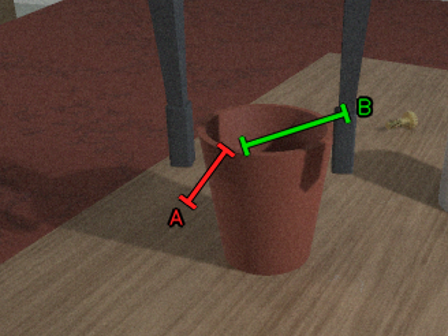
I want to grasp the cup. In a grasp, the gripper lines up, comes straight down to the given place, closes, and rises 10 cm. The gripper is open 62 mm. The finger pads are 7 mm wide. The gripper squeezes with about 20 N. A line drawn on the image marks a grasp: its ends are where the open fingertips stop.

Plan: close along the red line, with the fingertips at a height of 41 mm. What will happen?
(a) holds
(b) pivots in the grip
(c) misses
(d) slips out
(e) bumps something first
d
